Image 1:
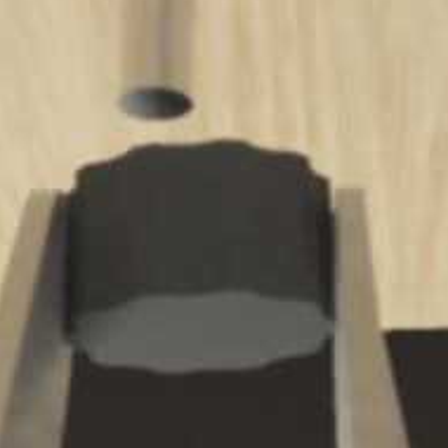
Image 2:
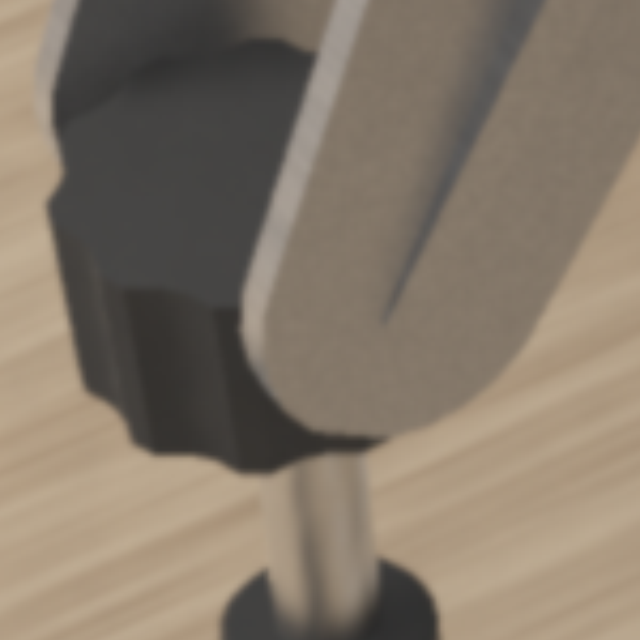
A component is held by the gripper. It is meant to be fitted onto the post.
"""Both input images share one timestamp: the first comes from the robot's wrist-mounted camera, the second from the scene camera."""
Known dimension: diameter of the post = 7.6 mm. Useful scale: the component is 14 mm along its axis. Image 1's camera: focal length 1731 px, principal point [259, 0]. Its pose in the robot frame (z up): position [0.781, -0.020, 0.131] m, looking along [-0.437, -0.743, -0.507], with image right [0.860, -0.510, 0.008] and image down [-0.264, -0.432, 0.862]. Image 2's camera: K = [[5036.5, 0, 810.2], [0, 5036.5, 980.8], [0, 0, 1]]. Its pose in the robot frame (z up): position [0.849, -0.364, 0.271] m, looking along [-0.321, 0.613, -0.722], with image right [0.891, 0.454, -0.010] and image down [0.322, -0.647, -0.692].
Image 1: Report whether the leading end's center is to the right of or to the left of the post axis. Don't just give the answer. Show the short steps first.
Leading end at [197, 189], post at [155, 104]
Gap along the axis ≈ 7.4 mm
Pushed straight on, it lands at [198, 120]
Its miss has a component of 43.6 px right
Scale that way ≈ 10.19 px/mm
Offset = 43.6 / 10.19 = 4.3 mm
So: right

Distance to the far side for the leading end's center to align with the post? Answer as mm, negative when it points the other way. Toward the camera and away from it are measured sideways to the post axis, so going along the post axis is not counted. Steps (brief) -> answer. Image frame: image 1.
Image 1: leading end at [197, 189], post at [155, 104]
Image 2: leading end at [274, 337], post at [302, 373]
Let g be the gap along the axis, d the offset away from image 1's camera, and s the offset to the right in image 1
s ≈ 4.3 mm
In image 1 it looks 8.1 mm out along the axis: 0.89 g + 0.45 d - 0.01 s = 8.1
In image 2 it looks -1.6 mm across the axis (right is positive): -0.93 d + 0.37 s = -1.6
Solving: g = 7.4 mm, d = 3.4 mm
So: -3.4

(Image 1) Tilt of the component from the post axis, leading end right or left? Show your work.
Leading end at [197, 189]
10 mm back along its center line: [200, 289]
If it were straight, that would be at [196, 287]
The difference has a component of 4.4 px right
At about 10.62 px/mm, that's 4.4 / 10.62 = 0.4 mm
Its back end leans asin(0.4 / 10) = 2° that way, so its leading end points left
So: left

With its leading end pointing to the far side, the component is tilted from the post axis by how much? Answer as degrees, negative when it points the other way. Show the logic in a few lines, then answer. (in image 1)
Leading end at [197, 189]
10 mm back along its center line: [200, 289]
If it were straight, that would be at [196, 287]
The difference has a component of 2.1 px to the far side
At about 3.86 px/mm, that's 2.1 / 3.86 = 0.5 mm
Its back end leans asin(0.5 / 10) = 3° that way, so its leading end points to the near side
So: -3

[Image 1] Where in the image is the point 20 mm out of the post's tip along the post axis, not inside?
[150, 299]

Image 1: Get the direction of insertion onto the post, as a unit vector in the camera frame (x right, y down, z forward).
[-0.01, -0.86, 0.51]

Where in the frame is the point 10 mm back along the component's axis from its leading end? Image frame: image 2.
[256, 222]

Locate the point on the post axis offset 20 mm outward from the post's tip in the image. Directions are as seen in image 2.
[276, 132]

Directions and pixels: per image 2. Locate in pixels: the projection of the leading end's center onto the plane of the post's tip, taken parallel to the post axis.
[283, 425]

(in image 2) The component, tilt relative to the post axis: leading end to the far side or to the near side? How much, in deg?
3 deg to the far side

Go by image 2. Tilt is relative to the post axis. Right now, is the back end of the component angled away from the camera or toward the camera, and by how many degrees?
Toward the camera, 3 degrees
